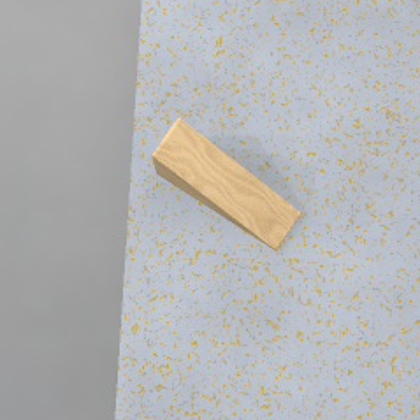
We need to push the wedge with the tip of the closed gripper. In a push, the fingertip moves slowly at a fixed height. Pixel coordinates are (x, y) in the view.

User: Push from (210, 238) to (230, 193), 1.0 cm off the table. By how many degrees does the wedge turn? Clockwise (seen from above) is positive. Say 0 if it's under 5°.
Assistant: -25
